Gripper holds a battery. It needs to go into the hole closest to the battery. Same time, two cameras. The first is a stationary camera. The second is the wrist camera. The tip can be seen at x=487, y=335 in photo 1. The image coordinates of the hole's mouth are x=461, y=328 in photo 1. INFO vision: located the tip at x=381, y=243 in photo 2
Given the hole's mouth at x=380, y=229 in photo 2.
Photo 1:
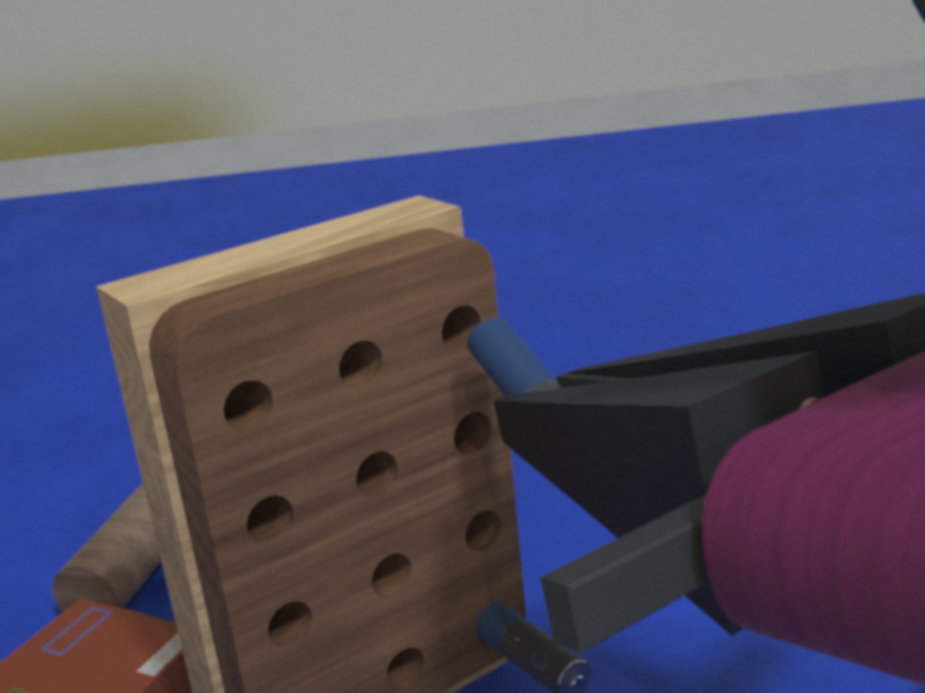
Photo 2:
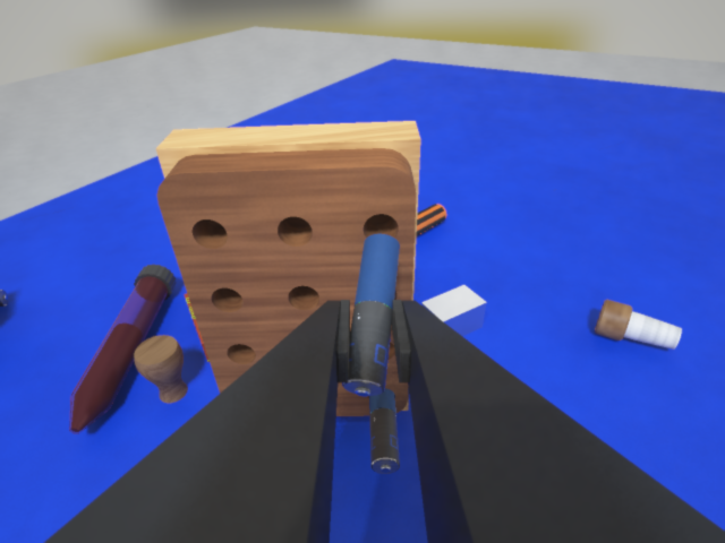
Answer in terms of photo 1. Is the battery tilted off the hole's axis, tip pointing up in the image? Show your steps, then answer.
Tip at x=487, y=335
10 mm back along its center line: x=509, y=363
If it were straight, that would be at x=515, y=347
The difference has a component of 17.3 px down in the image
At about 4.69 px/mm, that's 17.3 / 4.69 = 3.7 mm
Its back end leans asin(3.7 / 10) = 22° that way, so its tip points up in the image
Answer: Yes

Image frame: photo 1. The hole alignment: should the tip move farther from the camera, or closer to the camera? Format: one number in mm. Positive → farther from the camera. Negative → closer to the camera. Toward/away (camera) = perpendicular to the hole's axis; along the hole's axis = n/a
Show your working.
Photo 1: tip at x=487, y=335, hole at x=461, y=328
Photo 2: tip at x=381, y=243, hole at x=380, y=229
Let g be the gap along the axis, d the offset away from photo 1's camera, and s the offset downward in photo 1
s ≈ -0.7 mm
In photo 1 it looks 5.8 mm out along the axis: 0.64 g + 0.77 d = 5.8
In photo 2 it looks 0.0 mm across the axis (right is positive): 0.78 d - 0.62 s = 0.0
Solving: g = 9.7 mm, d = -0.6 mm
Answer: 0.6

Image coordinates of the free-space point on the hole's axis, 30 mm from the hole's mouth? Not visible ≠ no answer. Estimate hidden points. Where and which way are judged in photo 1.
x=547, y=364

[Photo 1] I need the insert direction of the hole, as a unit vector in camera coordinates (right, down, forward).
[-0.59, -0.26, 0.77]

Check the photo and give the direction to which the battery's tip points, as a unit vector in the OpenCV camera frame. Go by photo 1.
[-0.47, -0.60, 0.65]

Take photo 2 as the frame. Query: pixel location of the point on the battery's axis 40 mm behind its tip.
x=365, y=373

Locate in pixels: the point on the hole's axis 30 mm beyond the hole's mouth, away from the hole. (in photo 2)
x=385, y=289

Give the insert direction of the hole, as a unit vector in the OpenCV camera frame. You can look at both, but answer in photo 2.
[0.00, -0.60, 0.80]

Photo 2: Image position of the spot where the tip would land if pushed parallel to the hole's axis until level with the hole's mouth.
x=380, y=226

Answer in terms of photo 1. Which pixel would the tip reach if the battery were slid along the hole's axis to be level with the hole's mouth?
x=461, y=324

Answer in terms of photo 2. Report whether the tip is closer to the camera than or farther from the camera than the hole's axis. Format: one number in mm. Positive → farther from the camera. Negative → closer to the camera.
-0.9

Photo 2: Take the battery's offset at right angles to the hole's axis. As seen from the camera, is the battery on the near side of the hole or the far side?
near
